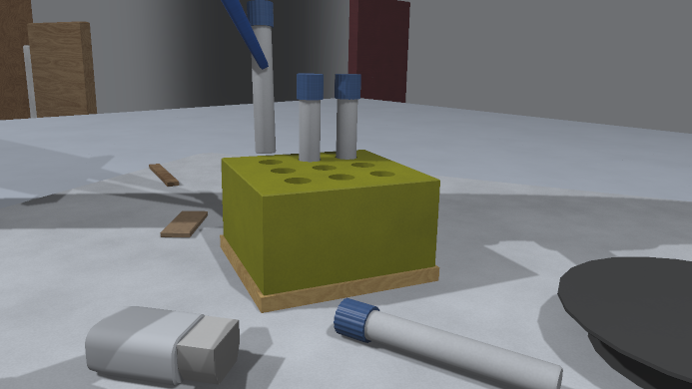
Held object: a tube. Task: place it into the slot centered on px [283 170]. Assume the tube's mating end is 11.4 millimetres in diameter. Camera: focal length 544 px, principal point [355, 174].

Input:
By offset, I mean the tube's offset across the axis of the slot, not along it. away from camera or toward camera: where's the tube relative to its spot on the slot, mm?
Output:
away from camera, 41 mm

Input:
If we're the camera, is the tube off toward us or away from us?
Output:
away from us

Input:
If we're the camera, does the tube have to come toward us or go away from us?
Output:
toward us

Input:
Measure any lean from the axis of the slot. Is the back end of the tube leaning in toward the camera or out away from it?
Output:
away

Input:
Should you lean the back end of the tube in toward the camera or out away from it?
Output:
toward

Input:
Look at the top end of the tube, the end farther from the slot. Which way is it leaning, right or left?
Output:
Left

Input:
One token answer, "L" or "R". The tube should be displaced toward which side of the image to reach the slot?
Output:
R

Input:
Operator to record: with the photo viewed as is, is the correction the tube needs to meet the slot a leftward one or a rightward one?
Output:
Rightward
